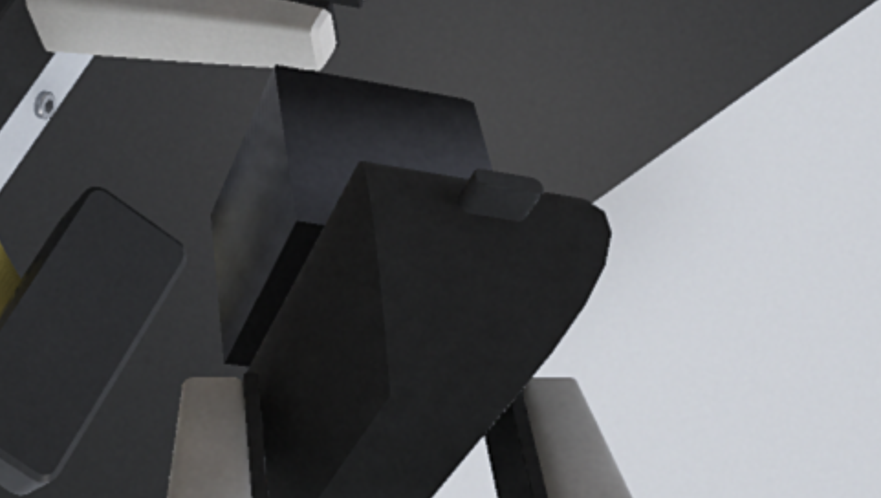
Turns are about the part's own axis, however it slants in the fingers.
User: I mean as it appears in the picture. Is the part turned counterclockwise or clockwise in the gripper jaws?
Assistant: Clockwise
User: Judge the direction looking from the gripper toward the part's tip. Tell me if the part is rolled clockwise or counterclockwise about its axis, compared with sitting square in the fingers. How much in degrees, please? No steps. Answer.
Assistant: 14° clockwise
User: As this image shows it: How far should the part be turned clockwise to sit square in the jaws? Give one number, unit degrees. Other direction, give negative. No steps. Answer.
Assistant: -14
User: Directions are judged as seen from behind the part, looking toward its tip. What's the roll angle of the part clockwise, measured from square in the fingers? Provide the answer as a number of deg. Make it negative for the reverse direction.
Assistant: 14
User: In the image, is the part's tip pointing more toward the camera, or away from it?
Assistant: Away
